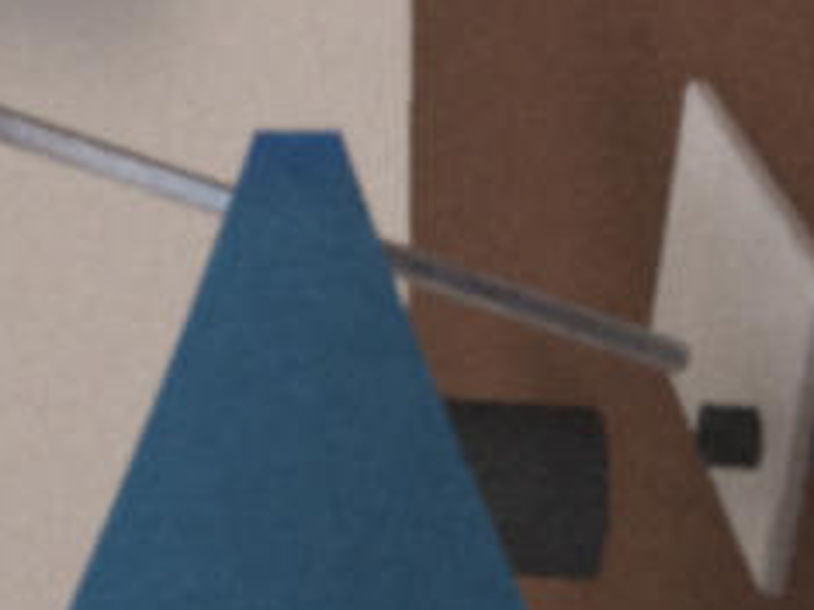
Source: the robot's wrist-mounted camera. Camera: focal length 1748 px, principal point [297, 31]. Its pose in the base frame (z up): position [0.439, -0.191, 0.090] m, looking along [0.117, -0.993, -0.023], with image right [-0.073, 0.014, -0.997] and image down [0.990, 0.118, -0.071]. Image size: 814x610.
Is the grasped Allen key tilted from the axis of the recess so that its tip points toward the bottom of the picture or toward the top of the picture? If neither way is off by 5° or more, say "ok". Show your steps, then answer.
Tip at [684, 359]
50 mm back along its center line: [188, 188]
If it were straight, that would be at [158, 324]
The difference has a component of 133.0 px toward the top of the picture
At about 10.82 px/mm, that's 133.0 / 10.82 = 12.3 mm
Its rear end leans asin(12.3 / 50) = 14° that way, so its tip points toward the bottom of the picture
So: down
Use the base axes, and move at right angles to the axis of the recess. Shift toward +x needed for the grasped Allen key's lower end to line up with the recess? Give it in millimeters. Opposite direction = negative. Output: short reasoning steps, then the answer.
Move toward the bottom of the picture ≈ 6.8 mm, along [0.95, 0.30, 0.00]
Move further from the camera ≈ -1.7 mm, along [0.30, -0.95, 0.00]
x: 6.8 × 0.95 + -1.7 × 0.3 = 6.0 mm
So: 6.0
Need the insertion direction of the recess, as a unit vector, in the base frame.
[0.00, 0.00, -1.00]
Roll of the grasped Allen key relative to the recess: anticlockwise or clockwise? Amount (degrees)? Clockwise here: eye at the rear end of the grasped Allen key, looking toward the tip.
Unclear from this view: somewhere between 36° clockwise and 12° anticlockwise. I'd look again from closer, or from another side.
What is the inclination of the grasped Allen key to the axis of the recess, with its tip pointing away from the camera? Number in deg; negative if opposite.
8
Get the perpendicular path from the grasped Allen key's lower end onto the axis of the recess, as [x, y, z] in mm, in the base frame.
[6.0, 3.7, 0.0]
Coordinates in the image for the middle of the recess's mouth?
[703, 434]
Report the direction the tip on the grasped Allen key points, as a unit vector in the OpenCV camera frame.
[0.94, 0.33, 0.11]
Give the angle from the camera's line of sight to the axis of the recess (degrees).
75°
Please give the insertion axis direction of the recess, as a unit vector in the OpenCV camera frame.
[1.00, 0.07, 0.02]
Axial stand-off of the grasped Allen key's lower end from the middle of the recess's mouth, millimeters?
1.5 mm
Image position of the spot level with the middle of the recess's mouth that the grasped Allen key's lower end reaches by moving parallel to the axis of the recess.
[700, 360]
